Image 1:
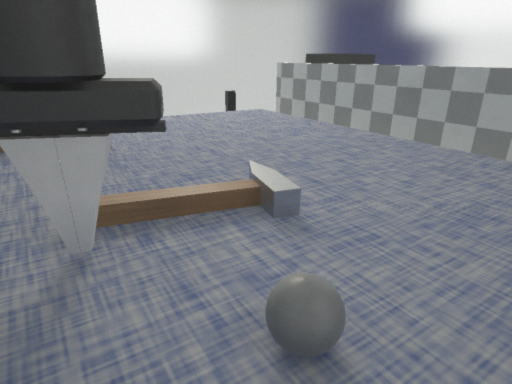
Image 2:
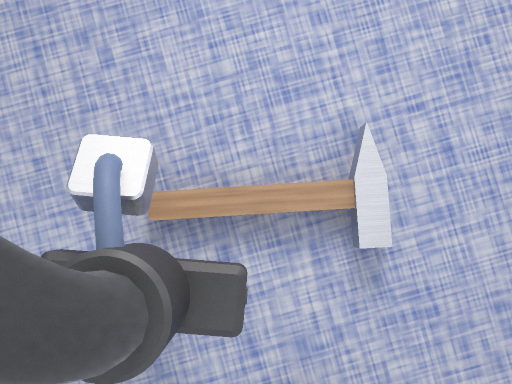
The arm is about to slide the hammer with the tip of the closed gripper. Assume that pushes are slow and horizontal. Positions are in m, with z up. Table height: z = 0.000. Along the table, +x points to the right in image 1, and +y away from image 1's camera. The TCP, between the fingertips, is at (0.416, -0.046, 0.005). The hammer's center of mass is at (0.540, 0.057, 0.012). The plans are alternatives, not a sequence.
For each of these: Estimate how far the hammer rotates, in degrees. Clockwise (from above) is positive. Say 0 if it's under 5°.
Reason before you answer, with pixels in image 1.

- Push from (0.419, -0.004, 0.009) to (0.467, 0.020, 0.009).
Center of mass: (260, 189)
Path: (110, 219) to (176, 207)
The line of the push goes through the center of mass.
That leaves almost no lever to turn it.
Answer: 0

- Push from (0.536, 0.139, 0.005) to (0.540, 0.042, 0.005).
Center of mass: (260, 189)
Path: (256, 171) to (260, 203)
Looking along the push, its line passes 0.001 m right of the center of mass.
The fingertip meets that side 55° from head-on, so it slides along it, and the force ends up right of the center of mass.
That turns it counterclockwise.
Answer: -20

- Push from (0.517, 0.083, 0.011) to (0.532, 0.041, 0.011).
Center of mass: (260, 189)
Path: (237, 182) to (251, 197)
Looking along the push, its line passes 0.013 m right of the center of mass.
Pushing on the right turns it counterclockwise.
Answer: -17

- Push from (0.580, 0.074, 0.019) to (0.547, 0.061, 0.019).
Center of mass: (260, 189)
Path: (300, 177) to (267, 181)
Looking along the push, its line passes 0.001 m right of the center of mass.
That leaves almost no lever to turn it.
Answer: 0
